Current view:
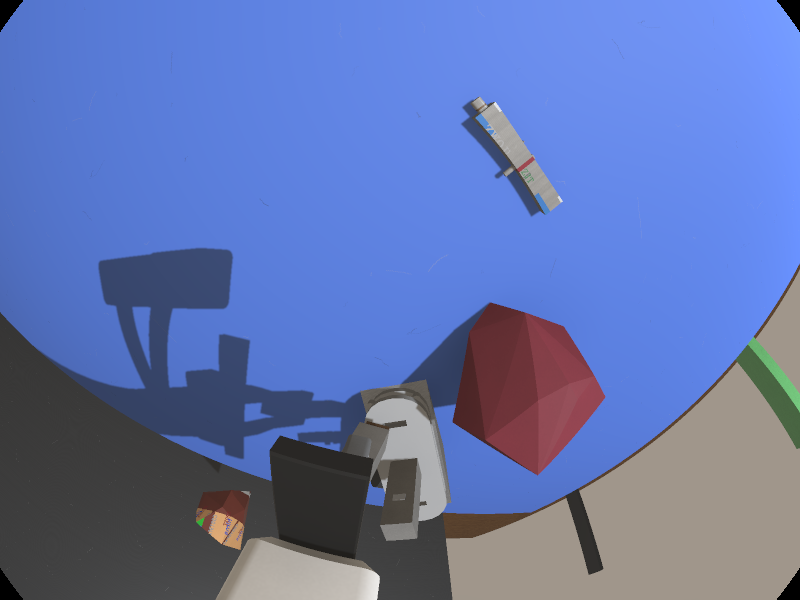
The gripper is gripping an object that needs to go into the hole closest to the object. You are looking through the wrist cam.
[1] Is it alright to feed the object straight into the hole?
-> Not yet. Swing the object's rear end 6 degrees to the right and 3 degrees toward the viewer, pivoting on its tip. Turn it 23 degrees anticlockwise, as seen from its rear end. Move the object 9.4 mm to the right and 3.5 mm toward the viewer. Then slide it straight in.
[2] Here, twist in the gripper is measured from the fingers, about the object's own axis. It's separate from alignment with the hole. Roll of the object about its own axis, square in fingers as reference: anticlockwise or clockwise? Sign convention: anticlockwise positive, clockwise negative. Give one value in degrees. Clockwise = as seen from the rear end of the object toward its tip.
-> 1
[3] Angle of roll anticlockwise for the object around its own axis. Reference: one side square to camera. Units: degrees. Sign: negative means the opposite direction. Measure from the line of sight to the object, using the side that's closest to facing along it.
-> 15
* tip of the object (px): (378, 426)
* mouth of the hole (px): (394, 424)
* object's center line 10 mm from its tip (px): (373, 434)
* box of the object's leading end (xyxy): [366, 421, 389, 431]
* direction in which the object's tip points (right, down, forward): [0.19, -0.10, 0.98]
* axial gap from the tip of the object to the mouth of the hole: 0.9 mm
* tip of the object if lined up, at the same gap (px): (394, 425)
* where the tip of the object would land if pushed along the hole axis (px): (378, 425)
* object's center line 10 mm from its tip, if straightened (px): (375, 434)
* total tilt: 6 degrees
